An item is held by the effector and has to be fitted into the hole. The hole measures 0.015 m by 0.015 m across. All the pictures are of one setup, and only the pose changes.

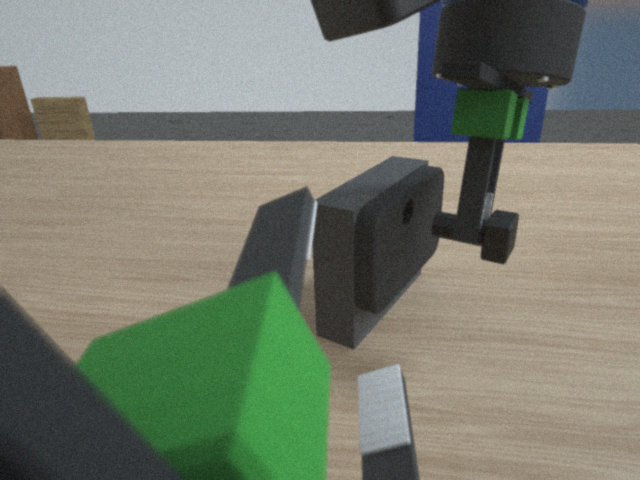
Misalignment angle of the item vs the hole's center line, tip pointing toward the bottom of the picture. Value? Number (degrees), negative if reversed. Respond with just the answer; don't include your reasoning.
0
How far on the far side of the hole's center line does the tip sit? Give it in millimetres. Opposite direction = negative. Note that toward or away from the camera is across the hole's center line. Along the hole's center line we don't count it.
3.0
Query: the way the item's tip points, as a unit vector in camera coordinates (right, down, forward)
[-0.84, -0.21, 0.51]
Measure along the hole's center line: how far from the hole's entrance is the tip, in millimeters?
15.3 mm

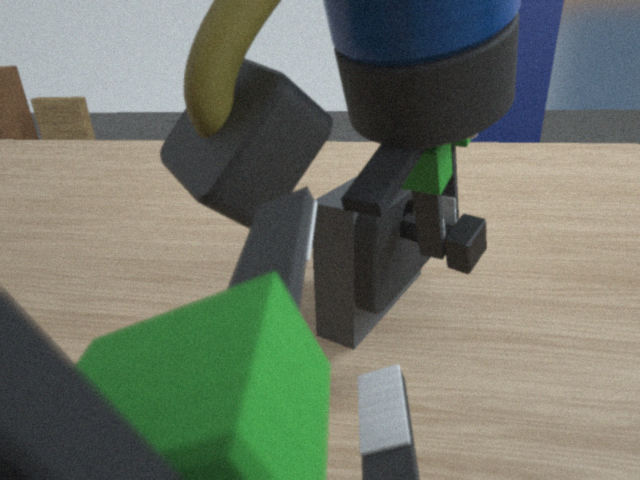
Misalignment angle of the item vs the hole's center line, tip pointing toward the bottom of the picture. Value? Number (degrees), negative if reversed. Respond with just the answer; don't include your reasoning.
-4
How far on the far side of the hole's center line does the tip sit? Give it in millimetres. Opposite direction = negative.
-11.5
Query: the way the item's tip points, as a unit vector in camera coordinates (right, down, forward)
[-0.75, -0.28, 0.60]
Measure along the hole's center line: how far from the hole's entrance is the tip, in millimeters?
4.5 mm

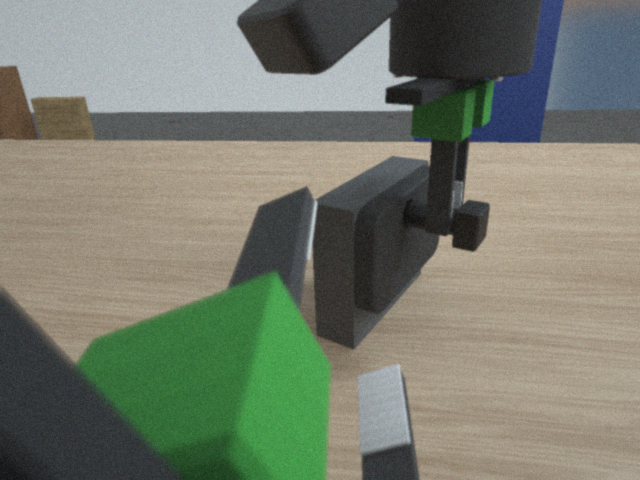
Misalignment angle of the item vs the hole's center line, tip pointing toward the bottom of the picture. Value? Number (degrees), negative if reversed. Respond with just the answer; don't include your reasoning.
0
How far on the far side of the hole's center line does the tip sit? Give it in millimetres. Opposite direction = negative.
0.0
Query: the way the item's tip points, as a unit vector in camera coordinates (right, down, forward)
[-0.84, -0.21, 0.51]
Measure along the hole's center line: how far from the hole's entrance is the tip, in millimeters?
0.9 mm

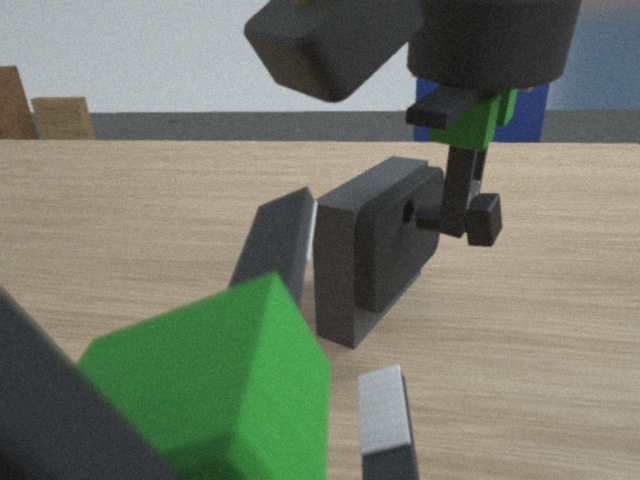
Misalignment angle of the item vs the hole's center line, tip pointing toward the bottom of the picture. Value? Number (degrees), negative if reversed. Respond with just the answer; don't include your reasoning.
9
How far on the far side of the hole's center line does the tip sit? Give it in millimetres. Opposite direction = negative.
-2.3
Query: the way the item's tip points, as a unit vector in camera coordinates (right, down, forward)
[-0.82, -0.05, 0.58]
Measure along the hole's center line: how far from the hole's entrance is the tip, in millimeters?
8.0 mm

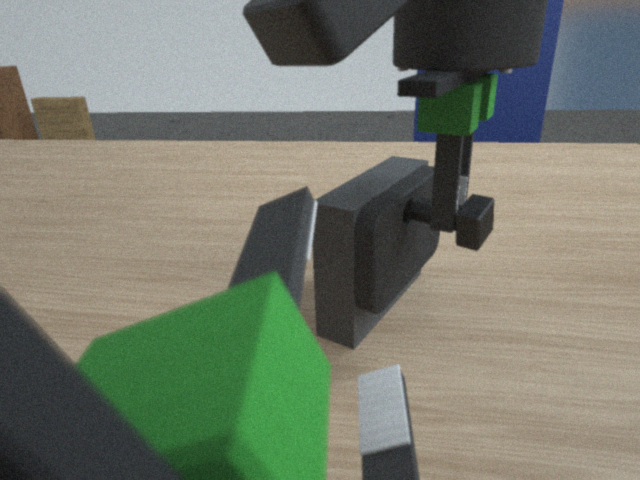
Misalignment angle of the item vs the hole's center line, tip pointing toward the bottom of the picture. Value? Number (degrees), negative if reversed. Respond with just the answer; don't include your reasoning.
-2
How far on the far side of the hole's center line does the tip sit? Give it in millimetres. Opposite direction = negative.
0.1
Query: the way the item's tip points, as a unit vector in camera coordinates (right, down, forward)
[-0.77, -0.25, 0.58]
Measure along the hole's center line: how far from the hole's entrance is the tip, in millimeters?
3.3 mm

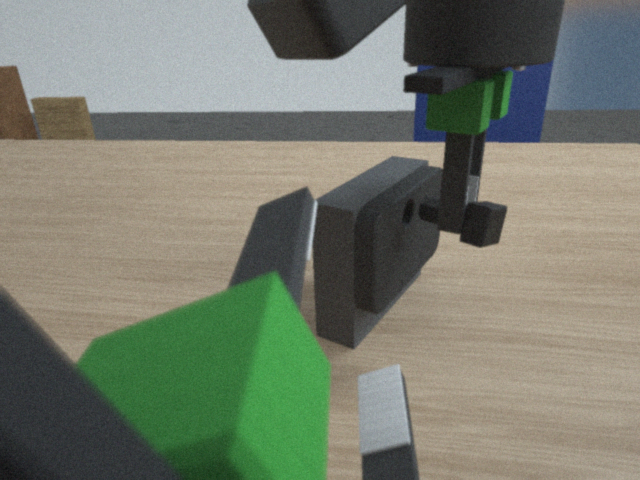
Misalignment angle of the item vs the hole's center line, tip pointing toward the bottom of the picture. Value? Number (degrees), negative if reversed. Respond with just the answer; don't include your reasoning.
-5
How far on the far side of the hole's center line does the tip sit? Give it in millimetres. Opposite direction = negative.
-1.4
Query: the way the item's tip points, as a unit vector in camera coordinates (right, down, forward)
[-0.70, -0.28, 0.65]
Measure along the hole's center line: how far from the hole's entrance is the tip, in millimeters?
9.2 mm

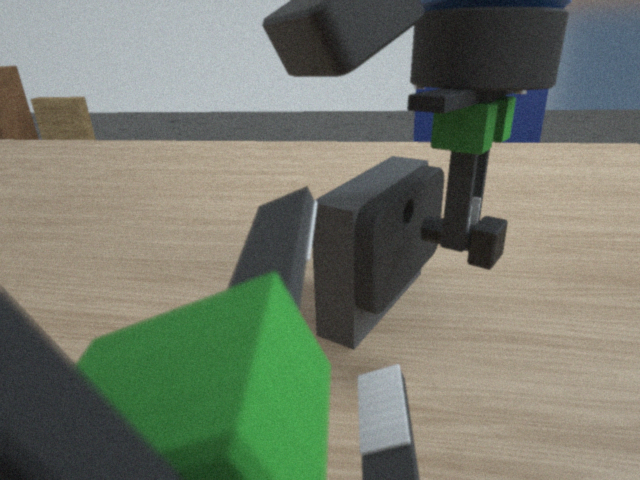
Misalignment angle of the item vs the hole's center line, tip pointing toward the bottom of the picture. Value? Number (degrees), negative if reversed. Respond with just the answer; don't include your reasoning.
-1
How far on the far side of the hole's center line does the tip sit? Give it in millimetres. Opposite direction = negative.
0.9
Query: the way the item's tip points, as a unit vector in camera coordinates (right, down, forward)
[-0.81, -0.23, 0.54]
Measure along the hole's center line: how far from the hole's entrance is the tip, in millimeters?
10.9 mm

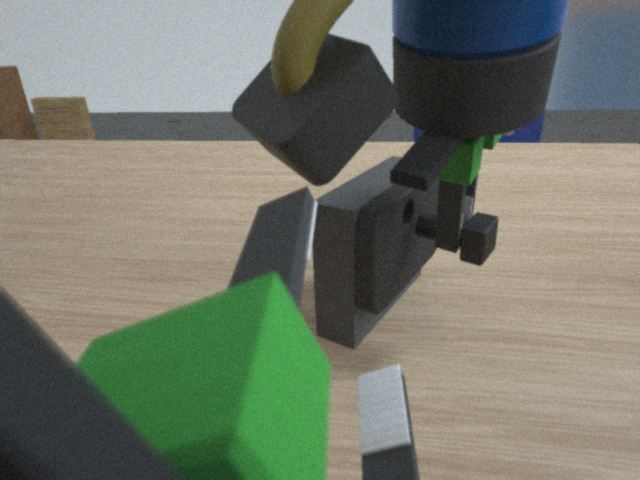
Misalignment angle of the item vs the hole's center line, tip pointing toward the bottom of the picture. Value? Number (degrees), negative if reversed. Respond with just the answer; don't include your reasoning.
-2
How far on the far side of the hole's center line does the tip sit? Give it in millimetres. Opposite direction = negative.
8.8
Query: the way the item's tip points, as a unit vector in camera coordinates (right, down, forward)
[-0.79, -0.25, 0.56]
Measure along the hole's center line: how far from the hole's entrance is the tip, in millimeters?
5.0 mm
